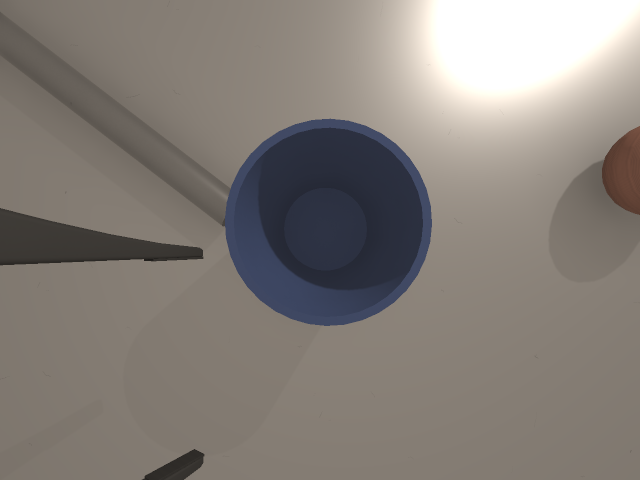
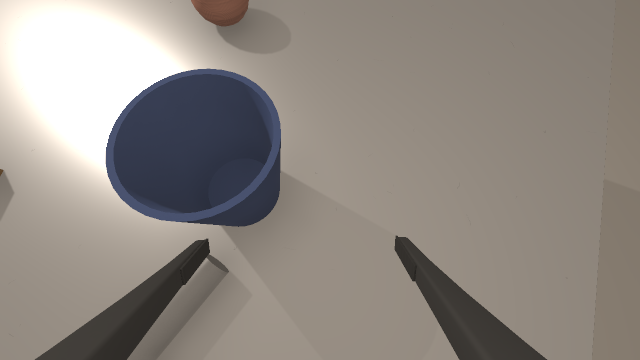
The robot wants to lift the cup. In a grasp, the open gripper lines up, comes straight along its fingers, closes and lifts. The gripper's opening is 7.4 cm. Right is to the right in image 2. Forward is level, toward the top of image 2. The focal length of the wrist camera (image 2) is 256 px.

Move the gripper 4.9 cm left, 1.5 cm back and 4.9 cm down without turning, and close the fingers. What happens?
The fingers miss it, and close on air.
